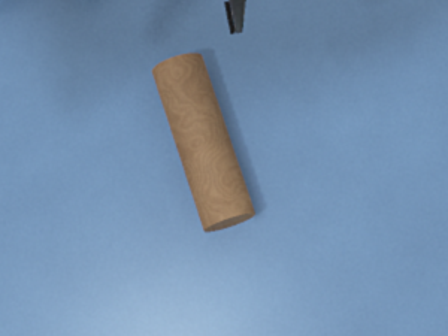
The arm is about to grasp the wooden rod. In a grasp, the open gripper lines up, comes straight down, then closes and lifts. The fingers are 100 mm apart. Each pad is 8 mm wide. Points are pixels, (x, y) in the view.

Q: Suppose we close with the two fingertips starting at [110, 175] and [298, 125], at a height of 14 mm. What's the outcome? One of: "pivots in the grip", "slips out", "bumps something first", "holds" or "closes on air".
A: holds
